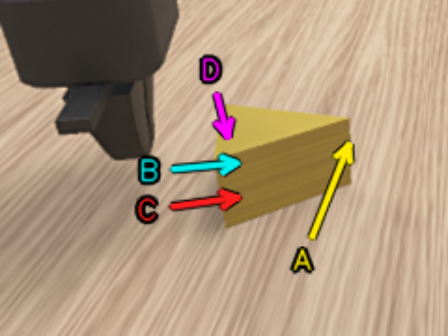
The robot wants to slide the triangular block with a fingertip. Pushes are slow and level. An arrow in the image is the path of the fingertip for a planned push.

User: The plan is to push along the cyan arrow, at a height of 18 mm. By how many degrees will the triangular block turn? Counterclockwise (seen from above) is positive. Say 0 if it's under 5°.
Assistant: 0
